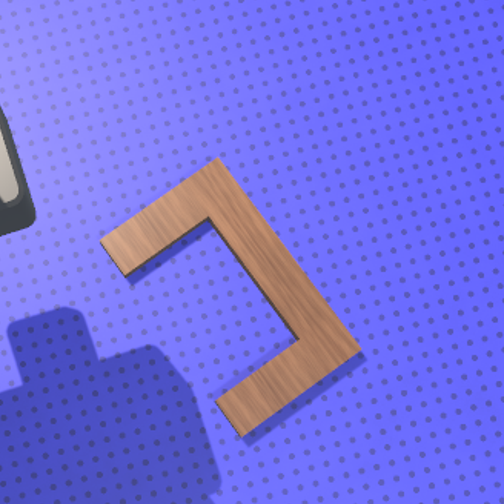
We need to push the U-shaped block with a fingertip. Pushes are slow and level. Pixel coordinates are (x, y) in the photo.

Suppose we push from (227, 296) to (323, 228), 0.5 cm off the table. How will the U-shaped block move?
It slides along with almost no turn.
